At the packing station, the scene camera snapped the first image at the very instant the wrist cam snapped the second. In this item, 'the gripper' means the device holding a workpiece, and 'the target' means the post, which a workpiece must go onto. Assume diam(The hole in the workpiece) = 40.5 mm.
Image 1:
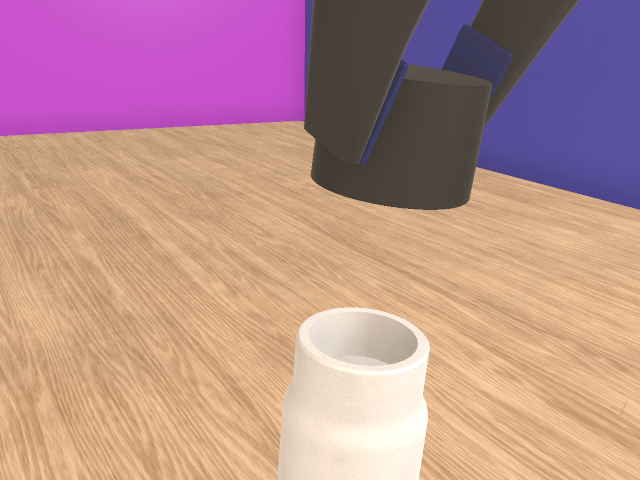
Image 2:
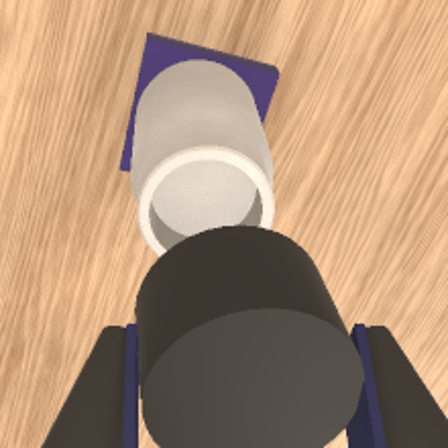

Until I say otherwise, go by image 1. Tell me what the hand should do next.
Tilt the workpiece's back end 3 degrees left and 3 degrees towards the camera, pivoting on its leading end. Move the workpiece 2.6 mm left and 2.0 mm towards the camera. Then push it straight on.
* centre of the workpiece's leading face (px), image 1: (389, 185)
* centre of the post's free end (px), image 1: (363, 336)
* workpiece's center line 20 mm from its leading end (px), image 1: (401, 113)
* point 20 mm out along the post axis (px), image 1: (370, 274)
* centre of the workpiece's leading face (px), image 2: (229, 310)
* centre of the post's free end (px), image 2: (205, 214)
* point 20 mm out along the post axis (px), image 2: (209, 249)
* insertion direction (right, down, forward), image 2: [0.00, -0.64, 0.77]
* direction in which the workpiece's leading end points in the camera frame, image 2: [-0.07, -0.64, 0.77]
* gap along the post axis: 46.2 mm
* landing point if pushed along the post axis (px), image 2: (216, 217)
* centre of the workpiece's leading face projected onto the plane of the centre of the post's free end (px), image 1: (372, 334)
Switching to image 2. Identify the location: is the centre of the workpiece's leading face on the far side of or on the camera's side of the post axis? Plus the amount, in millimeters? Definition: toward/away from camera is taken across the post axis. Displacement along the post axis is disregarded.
1.3 mm to the far side
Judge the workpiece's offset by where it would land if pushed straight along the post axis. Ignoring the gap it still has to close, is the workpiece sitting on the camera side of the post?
No
